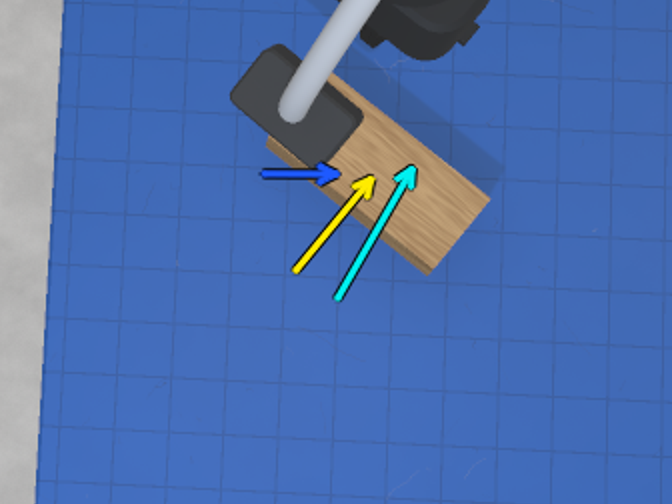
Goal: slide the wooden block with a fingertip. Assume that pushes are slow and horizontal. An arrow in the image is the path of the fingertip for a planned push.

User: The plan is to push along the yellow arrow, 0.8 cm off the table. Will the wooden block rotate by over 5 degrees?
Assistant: No
